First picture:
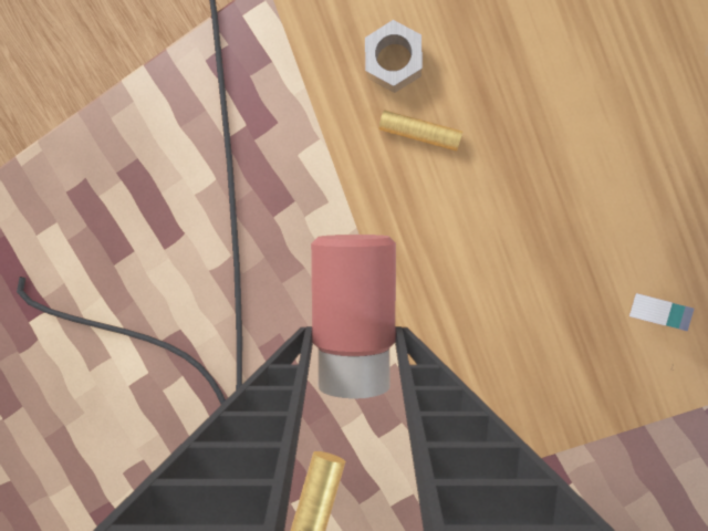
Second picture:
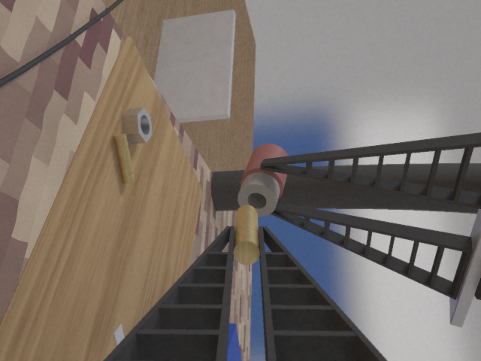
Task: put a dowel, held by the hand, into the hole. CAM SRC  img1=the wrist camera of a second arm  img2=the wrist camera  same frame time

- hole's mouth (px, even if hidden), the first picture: [354, 386]
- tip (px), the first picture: [329, 457]
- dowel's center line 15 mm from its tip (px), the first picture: [314, 510]
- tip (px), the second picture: [246, 214]
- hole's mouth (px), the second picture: [256, 200]
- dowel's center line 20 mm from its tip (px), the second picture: [246, 232]
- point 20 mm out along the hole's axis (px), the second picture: [248, 226]
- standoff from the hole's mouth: 20.7 mm
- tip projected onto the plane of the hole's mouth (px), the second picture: [255, 189]
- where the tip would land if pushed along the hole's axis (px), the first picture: [328, 386]
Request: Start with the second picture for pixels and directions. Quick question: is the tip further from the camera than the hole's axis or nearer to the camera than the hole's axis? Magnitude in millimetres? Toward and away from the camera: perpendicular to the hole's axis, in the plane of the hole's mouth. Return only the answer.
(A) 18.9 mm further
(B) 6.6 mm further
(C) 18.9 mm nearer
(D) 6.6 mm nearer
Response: D
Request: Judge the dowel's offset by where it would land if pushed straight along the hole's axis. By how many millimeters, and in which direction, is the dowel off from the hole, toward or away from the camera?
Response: 6.6 mm toward the camera
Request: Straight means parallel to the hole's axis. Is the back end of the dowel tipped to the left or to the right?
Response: right
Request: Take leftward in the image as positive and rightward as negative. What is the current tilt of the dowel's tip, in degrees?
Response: 7°
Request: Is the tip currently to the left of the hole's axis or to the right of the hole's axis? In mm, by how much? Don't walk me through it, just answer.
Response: left, 2.4 mm
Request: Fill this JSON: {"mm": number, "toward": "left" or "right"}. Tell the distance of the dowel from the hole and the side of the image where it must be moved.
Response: {"mm": 2.4, "toward": "right"}
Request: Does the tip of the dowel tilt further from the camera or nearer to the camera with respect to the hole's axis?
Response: further
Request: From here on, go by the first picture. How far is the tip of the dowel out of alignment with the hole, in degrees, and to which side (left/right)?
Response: 17 degrees, right
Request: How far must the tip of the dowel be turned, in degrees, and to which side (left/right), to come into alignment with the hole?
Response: 17 degrees, left
